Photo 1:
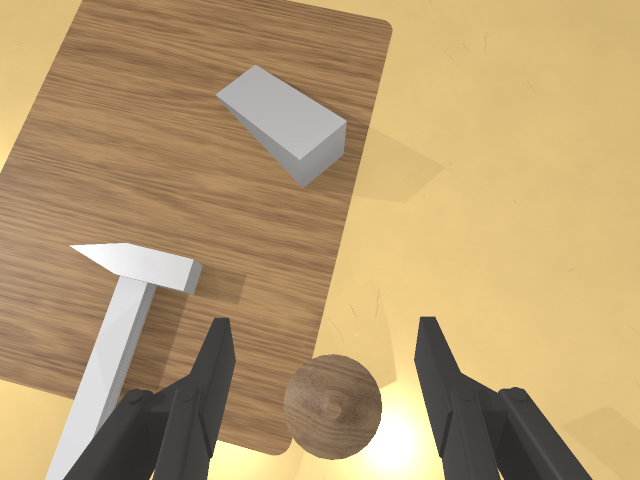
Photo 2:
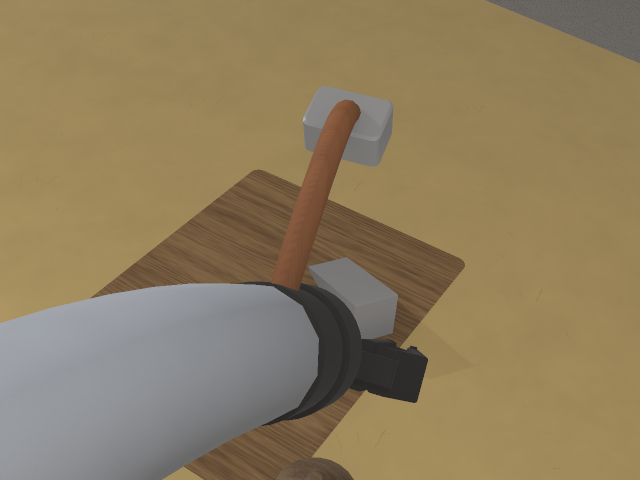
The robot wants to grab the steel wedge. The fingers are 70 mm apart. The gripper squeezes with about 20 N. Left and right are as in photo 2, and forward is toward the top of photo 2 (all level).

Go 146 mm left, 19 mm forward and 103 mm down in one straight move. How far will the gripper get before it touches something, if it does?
All the way
